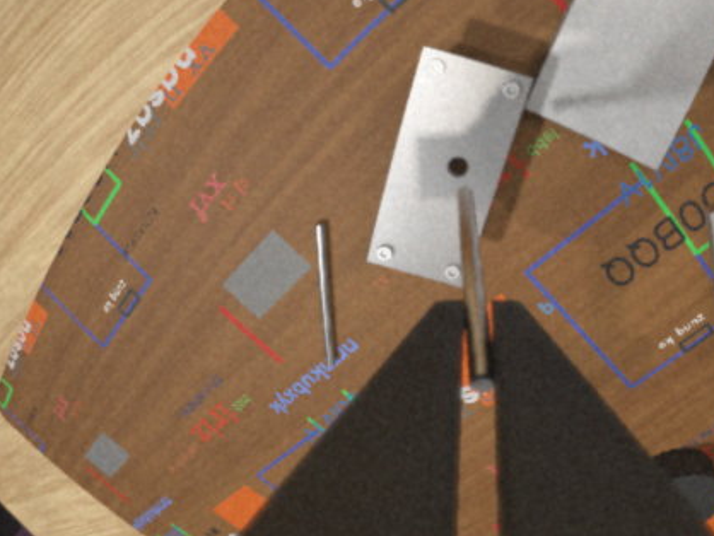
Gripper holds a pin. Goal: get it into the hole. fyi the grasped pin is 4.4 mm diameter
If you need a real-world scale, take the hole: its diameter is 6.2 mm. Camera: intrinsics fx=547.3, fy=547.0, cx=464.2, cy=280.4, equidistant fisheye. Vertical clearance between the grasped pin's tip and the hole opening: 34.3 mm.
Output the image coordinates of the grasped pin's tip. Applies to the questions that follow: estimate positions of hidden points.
[464, 192]

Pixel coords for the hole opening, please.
[458, 167]

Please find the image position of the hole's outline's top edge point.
[457, 157]

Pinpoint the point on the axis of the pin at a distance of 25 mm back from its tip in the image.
[469, 244]

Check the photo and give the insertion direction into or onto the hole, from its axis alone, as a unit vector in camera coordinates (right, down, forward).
[0.02, -0.44, 0.90]

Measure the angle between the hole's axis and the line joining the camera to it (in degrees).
15

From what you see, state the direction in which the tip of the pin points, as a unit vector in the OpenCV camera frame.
[-0.04, -0.59, 0.81]

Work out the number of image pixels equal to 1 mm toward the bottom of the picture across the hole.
3.0

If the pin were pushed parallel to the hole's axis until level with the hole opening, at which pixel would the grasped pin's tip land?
[466, 161]

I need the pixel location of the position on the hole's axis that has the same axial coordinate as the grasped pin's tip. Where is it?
[453, 200]

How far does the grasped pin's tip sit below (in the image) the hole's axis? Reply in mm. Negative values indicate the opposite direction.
-2.0

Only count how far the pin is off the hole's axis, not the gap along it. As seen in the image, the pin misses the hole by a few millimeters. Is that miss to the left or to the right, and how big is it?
To the right, 2.8 mm

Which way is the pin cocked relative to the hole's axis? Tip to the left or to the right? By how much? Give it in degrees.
4° left

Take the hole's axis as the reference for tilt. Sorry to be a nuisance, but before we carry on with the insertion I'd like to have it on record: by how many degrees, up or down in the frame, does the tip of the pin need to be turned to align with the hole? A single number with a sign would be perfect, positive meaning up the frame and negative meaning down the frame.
-10°

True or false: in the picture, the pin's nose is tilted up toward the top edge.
True

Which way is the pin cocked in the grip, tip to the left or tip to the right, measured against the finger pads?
left
